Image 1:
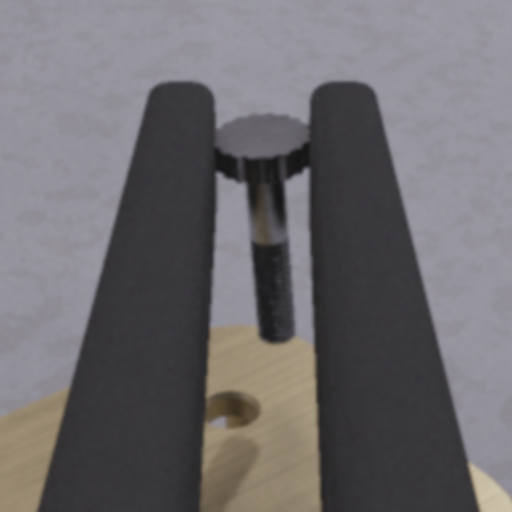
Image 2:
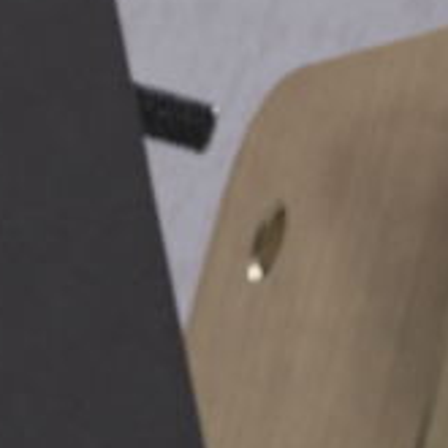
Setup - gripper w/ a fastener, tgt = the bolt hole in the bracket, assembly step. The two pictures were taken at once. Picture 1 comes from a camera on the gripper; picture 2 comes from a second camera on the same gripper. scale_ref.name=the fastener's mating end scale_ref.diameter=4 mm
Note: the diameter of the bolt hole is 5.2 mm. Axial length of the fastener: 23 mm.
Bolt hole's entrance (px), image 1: [230, 409]
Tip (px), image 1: [277, 335]
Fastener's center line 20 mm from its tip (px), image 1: [263, 159]
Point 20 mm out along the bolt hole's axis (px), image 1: [228, 239]
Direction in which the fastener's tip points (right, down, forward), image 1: [0.07, 0.92, 0.39]
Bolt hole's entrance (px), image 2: [267, 240]
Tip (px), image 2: [209, 130]
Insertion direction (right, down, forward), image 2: [0.93, 0.33, 0.16]
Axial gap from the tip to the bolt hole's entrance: 6 mm
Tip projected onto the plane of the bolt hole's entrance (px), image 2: [288, 157]
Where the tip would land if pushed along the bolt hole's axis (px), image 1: [276, 384]
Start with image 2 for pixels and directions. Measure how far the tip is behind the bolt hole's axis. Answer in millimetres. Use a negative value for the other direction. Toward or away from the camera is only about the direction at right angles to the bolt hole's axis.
1
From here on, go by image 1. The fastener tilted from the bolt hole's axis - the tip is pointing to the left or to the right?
Right
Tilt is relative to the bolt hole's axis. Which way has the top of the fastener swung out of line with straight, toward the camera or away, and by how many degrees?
Away from the camera, 2°
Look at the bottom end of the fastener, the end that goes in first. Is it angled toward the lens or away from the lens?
toward
